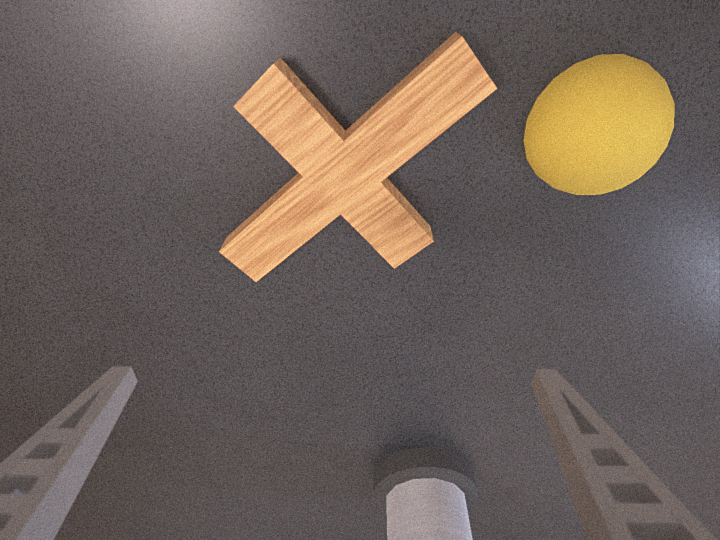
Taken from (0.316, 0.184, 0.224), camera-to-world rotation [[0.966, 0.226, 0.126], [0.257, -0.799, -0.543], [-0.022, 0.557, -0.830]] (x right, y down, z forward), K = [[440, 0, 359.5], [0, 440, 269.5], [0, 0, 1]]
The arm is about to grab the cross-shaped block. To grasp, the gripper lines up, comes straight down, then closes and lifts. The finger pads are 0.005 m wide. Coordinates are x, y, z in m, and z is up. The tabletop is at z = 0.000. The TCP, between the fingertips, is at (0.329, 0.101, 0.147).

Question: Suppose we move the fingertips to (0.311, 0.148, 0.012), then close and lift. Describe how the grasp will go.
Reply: A finger hits the cross-shaped block on the way in.

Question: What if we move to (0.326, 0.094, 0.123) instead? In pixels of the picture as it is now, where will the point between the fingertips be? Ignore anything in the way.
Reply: (324, 330)

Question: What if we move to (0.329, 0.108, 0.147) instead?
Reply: (337, 357)

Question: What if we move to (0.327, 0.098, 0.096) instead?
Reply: (337, 270)

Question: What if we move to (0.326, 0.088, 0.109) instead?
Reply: (325, 313)
